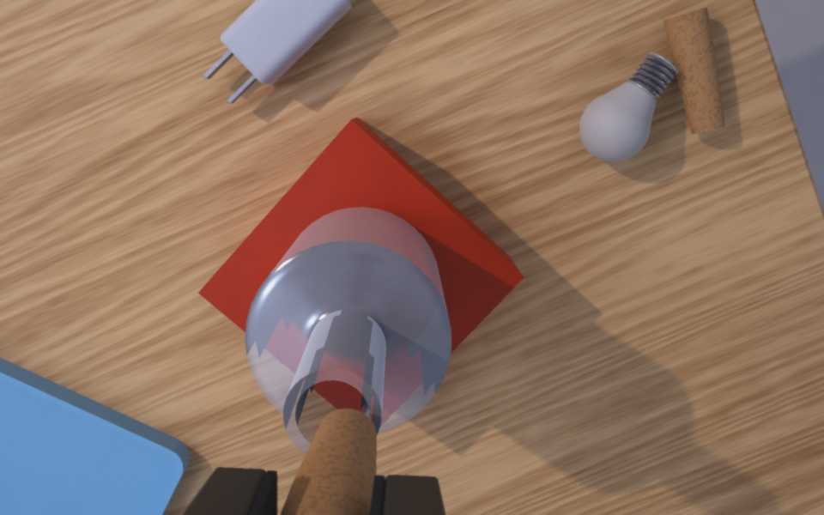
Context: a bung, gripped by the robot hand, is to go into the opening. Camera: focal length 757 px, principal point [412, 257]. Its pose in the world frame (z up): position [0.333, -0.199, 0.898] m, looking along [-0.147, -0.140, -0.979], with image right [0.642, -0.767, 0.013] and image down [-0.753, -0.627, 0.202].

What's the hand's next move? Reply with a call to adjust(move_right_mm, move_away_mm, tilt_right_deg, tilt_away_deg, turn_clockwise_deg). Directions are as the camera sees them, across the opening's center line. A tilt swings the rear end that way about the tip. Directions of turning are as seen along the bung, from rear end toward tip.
adjust(-4.0, -2.7, 2, 0, 0)
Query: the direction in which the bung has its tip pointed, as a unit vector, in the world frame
[0.02, -0.03, -1.00]
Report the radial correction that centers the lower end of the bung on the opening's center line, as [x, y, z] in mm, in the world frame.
[0.5, 4.8, 0.0]
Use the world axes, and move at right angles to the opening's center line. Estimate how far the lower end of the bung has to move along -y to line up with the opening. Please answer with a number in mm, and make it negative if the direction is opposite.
-5
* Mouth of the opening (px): [332, 415]
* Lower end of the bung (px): [347, 436]
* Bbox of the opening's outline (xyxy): [295, 380, 369, 449]
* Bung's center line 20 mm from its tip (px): [336, 482]
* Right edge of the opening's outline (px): [368, 422]
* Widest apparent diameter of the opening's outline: 74 px
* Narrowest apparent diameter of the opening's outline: 69 px
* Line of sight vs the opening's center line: 24°
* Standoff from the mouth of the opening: 3 mm
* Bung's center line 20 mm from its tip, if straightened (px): [339, 482]
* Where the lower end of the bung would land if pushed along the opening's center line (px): [348, 430]
